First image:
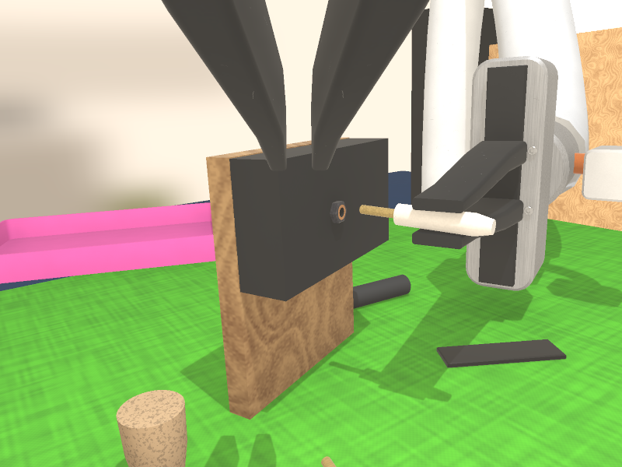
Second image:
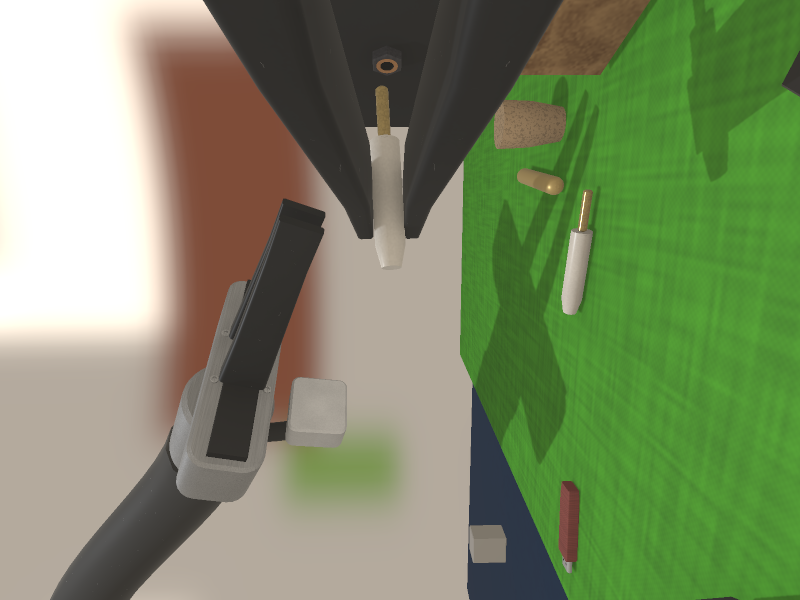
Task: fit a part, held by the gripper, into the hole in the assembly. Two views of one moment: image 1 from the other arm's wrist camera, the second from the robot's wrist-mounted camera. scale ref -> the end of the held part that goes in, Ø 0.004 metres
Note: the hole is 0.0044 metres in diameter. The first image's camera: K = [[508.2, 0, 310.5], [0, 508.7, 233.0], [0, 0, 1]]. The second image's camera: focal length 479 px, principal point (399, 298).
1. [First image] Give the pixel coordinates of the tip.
(360, 209)
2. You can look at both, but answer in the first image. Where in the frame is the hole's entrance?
(341, 212)
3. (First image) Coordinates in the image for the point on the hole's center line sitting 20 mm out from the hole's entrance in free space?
(382, 215)
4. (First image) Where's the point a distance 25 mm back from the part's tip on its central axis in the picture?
(413, 216)
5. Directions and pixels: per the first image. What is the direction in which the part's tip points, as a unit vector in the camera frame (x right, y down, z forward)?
[-0.83, -0.15, 0.54]
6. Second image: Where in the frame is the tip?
(381, 88)
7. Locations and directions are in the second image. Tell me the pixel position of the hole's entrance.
(387, 66)
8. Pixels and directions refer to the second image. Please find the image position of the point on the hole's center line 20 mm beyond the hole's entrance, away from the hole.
(387, 123)
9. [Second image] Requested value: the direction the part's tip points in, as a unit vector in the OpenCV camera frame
[-0.06, -0.99, 0.15]
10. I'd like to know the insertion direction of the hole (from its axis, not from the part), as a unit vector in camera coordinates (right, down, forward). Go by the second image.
[-0.02, -0.98, 0.18]
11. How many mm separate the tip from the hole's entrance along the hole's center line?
9 mm
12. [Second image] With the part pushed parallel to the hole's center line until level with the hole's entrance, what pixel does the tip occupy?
(381, 63)
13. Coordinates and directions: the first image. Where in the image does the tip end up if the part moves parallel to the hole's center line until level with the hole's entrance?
(343, 207)
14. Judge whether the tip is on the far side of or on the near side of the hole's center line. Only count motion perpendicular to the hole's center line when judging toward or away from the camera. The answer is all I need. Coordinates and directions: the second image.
Near side
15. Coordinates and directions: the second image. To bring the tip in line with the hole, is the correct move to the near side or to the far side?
Far side
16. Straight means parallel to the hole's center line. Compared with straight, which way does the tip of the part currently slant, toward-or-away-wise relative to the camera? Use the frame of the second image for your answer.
Toward the camera
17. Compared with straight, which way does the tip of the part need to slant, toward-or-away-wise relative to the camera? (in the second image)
Away from the camera
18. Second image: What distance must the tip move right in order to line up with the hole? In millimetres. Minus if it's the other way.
+2
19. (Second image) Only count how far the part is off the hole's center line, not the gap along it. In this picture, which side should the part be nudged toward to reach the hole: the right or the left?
It should be nudged toward the right.
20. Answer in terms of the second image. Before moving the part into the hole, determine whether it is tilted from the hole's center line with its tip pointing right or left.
Left
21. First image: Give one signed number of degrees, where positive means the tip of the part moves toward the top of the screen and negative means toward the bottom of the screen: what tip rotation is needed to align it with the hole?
-3
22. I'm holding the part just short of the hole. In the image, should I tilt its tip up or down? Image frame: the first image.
Down
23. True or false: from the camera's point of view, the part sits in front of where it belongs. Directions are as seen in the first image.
False
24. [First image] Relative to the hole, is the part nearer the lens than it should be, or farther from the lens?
Farther
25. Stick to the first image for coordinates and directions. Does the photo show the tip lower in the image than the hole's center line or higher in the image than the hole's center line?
Higher
